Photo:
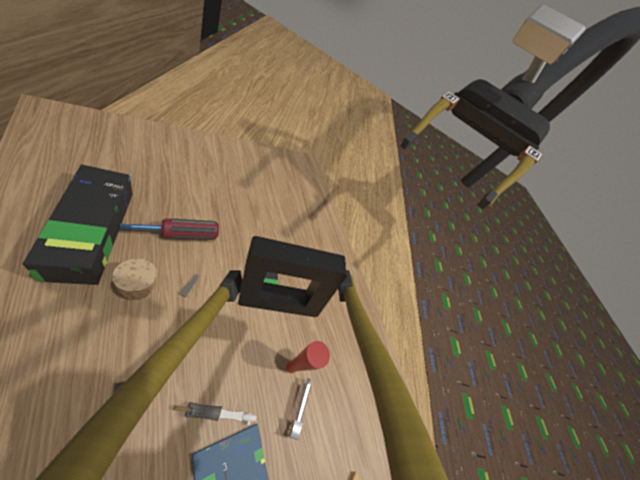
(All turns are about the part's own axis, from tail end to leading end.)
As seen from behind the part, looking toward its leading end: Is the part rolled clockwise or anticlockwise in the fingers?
clockwise
